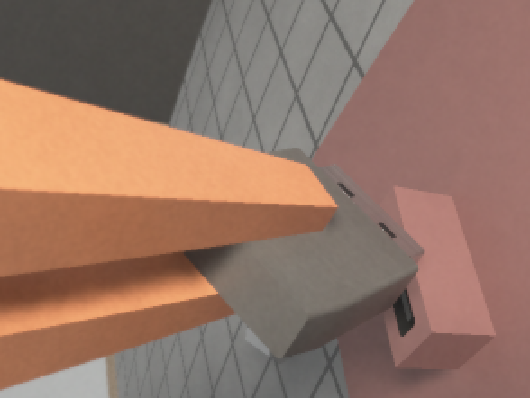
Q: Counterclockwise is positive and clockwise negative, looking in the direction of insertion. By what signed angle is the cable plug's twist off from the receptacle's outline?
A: +10°
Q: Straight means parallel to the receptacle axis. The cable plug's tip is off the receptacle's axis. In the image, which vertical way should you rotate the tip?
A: Down
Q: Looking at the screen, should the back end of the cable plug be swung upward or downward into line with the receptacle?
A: upward
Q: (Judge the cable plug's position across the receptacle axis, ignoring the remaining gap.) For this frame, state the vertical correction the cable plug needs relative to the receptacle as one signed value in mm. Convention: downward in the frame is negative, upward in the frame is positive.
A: -8.8 mm
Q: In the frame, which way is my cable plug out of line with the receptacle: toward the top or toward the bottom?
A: top
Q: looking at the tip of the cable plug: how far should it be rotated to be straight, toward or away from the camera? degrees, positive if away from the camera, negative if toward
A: -31°
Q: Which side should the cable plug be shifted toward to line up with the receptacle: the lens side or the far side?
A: the far side
